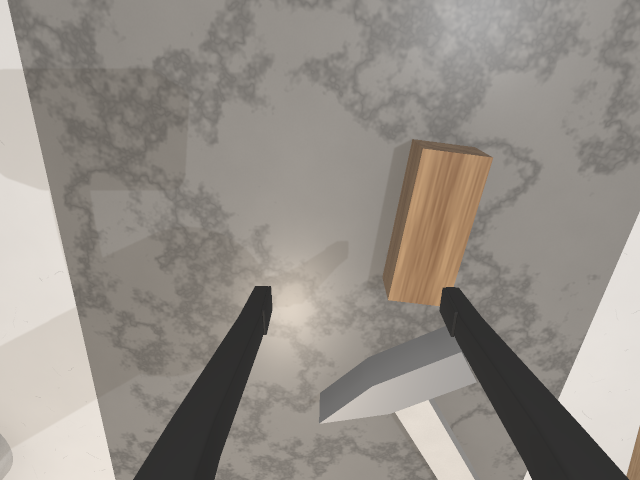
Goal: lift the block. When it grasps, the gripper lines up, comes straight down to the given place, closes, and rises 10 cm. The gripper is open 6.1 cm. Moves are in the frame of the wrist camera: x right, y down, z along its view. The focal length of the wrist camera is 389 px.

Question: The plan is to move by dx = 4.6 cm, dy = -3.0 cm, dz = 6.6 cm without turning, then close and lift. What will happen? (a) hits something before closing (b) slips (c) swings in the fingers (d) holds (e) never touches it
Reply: d

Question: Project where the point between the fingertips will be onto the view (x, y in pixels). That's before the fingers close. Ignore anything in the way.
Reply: [431, 224]

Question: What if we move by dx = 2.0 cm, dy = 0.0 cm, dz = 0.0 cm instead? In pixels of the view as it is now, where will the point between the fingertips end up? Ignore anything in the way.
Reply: [411, 298]

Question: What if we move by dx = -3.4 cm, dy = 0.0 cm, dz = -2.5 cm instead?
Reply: [249, 310]
